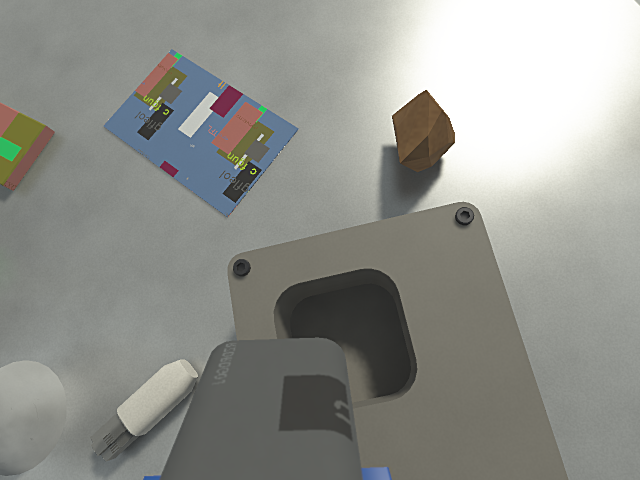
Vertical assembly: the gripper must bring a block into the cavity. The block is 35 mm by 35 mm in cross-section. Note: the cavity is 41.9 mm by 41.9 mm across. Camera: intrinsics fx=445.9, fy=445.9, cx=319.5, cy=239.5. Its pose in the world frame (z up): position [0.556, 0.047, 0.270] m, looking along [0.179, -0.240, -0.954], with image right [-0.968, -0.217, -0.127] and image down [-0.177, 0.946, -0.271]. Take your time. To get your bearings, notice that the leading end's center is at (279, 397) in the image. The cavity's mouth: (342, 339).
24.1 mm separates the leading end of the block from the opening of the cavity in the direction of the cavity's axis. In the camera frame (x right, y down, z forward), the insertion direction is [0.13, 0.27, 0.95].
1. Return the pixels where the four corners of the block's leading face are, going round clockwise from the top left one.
(209, 342), (342, 338), (344, 448), (221, 452)

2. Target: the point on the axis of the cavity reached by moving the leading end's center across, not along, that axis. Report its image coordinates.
(335, 333)

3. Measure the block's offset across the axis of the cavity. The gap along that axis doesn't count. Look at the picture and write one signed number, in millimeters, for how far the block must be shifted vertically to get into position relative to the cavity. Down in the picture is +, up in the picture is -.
-16 mm

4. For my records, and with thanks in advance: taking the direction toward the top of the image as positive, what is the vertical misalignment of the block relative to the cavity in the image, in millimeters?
-16 mm

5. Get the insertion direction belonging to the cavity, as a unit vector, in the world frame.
[0.00, 0.00, -1.00]

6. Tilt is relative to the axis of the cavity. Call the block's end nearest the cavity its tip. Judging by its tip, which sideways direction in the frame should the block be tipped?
Right

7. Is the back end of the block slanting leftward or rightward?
It slants rightward.

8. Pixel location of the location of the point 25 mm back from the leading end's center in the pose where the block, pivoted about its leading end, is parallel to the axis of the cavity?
(253, 405)

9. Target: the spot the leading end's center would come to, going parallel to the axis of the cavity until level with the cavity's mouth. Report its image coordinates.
(295, 392)

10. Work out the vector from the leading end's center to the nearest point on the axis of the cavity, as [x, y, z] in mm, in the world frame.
[-11.0, -19.1, 0.0]

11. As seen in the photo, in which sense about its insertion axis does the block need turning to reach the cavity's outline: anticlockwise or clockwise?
anticlockwise

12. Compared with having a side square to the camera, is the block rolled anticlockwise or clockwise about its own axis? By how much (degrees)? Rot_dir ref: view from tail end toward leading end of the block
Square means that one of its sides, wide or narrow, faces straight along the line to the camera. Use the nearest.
Anticlockwise, 8 degrees

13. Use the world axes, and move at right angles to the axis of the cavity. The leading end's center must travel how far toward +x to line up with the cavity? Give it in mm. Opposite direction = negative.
-11

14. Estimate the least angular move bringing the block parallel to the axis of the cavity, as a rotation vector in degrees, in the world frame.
[30, 15, 0]

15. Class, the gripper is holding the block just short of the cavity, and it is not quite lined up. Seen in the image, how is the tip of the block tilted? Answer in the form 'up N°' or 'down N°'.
up 32°

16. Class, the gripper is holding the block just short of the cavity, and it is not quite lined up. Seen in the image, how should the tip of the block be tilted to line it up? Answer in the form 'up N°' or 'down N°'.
down 32°

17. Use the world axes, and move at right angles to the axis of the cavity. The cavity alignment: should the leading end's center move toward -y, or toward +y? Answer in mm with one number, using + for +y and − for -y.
-19

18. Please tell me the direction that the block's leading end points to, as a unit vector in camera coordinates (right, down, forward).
[-0.02, -0.28, 0.96]
